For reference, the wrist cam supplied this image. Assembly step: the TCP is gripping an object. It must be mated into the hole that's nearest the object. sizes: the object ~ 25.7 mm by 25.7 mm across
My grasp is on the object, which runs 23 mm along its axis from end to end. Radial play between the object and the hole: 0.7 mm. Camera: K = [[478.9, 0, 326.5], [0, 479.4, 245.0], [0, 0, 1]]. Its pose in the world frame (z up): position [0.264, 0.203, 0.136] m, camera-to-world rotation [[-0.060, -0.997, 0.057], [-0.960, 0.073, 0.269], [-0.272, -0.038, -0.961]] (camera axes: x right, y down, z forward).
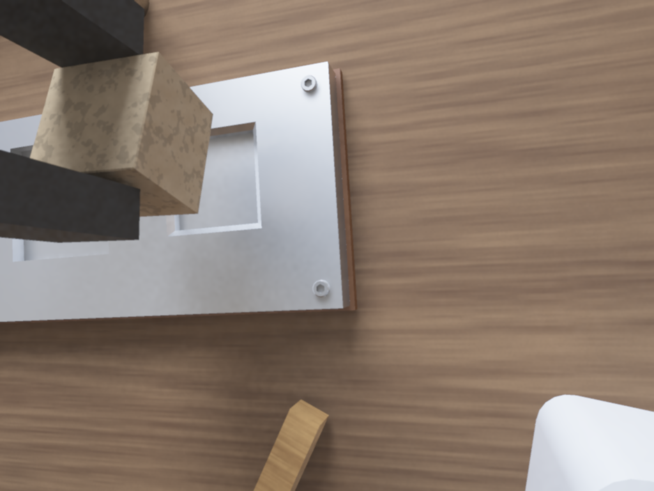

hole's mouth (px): [210, 180]
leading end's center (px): [158, 166]
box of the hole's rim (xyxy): [167, 128, 255, 230]
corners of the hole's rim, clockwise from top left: [167, 140], [250, 128], [255, 222], [171, 230]
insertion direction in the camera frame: [0.27, 0.04, 0.96]
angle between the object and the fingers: 14.0°
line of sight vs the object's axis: 44.5°
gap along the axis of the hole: 25.4 mm
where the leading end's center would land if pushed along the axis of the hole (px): [212, 183]
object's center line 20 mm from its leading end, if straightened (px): [97, 147]
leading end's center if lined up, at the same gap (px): [156, 162]
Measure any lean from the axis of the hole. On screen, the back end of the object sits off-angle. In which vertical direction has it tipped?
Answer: Up
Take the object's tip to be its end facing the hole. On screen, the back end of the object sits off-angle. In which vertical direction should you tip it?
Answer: Down
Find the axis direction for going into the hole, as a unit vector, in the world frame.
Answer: [0.00, 0.00, -1.00]
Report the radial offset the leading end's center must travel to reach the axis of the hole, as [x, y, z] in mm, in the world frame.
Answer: [1.1, 0.5, 0.0]
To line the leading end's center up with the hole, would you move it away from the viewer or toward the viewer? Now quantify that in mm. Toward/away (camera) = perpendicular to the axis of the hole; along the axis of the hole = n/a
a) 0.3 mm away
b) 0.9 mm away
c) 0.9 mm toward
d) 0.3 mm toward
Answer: b
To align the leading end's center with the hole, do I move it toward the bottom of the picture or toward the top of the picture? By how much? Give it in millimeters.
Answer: up, 0.8 mm
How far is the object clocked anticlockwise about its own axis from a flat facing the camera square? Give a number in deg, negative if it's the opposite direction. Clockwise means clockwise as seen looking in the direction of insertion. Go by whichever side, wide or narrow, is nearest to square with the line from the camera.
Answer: 35.7
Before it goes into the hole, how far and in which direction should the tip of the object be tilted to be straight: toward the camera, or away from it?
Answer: 5.9° away from the camera
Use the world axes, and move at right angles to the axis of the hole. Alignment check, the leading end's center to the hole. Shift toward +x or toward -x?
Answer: +x
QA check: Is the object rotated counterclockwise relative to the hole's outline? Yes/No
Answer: No
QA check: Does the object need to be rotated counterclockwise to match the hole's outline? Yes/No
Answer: Yes
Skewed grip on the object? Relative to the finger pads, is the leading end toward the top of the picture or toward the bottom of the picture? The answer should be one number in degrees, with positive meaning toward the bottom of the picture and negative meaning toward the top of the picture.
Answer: 14.0
